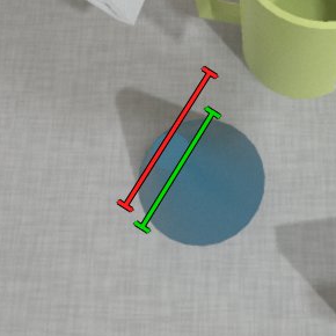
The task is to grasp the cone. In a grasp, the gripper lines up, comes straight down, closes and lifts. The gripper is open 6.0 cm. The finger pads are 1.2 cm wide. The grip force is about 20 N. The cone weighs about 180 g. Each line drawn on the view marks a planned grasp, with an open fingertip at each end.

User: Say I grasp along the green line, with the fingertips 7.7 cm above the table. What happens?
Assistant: It's held firmly, and lifts cleanly.
